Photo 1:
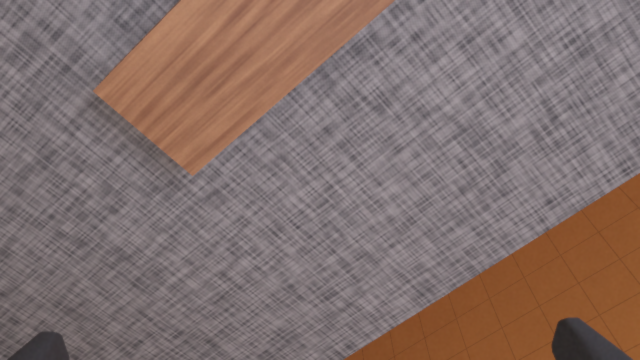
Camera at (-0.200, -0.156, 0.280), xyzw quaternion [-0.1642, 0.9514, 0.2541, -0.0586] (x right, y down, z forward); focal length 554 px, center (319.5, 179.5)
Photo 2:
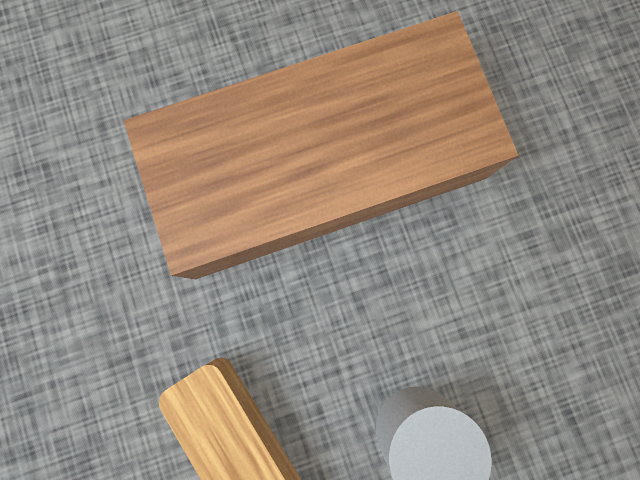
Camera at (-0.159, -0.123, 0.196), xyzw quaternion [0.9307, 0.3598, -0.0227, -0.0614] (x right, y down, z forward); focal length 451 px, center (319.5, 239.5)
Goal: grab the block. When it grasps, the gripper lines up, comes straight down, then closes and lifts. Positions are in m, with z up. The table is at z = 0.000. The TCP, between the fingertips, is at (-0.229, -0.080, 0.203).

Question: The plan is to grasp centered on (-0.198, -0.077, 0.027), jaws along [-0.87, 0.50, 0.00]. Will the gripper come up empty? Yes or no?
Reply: No
